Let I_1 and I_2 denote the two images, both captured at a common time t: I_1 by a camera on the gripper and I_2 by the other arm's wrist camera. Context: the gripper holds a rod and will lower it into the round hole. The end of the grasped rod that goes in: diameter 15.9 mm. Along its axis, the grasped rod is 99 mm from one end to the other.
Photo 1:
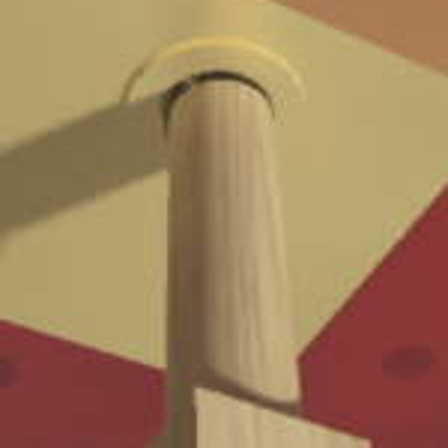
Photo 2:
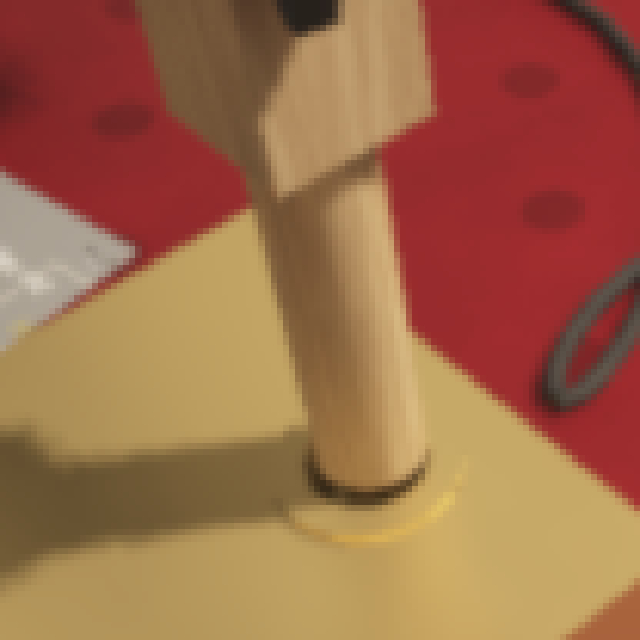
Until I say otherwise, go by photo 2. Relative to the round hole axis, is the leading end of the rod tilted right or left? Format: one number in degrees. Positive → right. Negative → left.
0.0
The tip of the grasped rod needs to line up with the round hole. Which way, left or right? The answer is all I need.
Left
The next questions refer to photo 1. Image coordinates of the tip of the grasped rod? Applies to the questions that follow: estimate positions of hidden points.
[220, 111]
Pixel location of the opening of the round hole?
[215, 115]
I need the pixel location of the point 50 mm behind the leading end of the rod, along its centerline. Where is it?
[232, 398]
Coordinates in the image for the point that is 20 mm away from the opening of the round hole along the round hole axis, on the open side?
[219, 211]
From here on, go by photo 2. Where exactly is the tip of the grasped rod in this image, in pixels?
[373, 456]
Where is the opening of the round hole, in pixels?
[366, 460]
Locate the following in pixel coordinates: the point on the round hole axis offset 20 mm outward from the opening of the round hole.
[344, 361]
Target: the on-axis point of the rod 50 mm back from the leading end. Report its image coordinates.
[313, 174]
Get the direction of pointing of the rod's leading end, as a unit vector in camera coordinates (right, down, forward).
[0.02, 0.60, 0.80]
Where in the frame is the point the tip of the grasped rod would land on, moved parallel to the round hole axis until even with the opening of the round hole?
[373, 456]
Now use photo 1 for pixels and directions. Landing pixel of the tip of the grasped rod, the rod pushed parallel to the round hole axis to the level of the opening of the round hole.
[220, 110]
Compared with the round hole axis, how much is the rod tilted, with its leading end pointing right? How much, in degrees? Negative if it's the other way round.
0.0
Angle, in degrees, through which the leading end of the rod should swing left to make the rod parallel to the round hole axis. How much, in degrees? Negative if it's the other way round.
0.0
